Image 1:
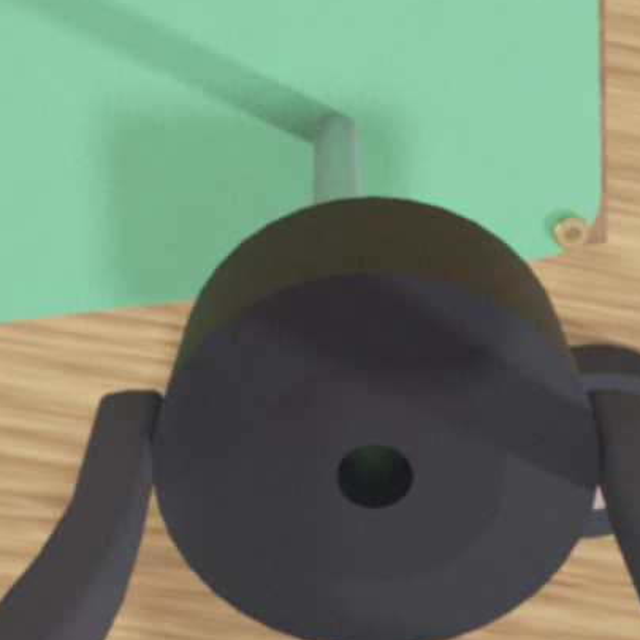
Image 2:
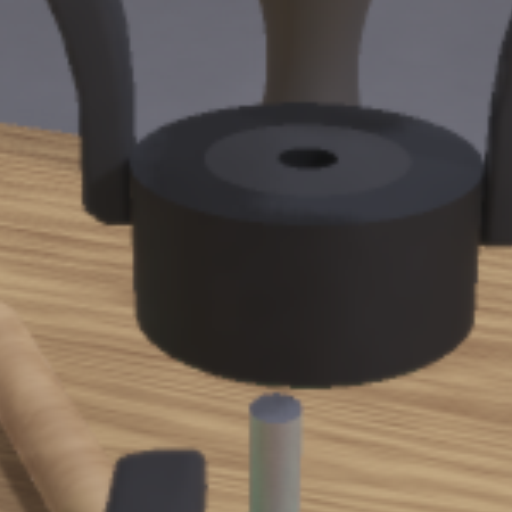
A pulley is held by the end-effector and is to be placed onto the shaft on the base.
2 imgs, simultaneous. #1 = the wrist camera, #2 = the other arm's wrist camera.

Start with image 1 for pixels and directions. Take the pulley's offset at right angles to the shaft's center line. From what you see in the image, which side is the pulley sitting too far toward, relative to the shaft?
The right
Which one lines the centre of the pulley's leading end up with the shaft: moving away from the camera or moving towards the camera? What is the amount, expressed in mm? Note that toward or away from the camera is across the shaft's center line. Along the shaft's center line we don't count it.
1 mm towards
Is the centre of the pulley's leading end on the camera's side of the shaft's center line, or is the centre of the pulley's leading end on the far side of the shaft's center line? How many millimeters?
1 mm to the far side
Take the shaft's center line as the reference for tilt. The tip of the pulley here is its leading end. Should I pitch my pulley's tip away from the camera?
No.
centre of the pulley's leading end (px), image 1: [371, 374]
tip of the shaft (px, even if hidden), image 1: [339, 301]
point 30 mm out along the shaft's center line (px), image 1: [341, 446]
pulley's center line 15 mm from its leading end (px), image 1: [373, 442]
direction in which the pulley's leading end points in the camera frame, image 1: [0.02, -0.43, 0.90]
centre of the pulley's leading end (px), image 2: [305, 312]
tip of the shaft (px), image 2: [276, 408]
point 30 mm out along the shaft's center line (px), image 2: [280, 215]
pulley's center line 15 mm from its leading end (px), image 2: [307, 207]
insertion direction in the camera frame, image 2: [-0.05, 0.84, 0.54]
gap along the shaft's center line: 16 mm
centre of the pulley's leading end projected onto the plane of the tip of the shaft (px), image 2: [302, 411]
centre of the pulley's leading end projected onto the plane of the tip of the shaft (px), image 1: [367, 304]
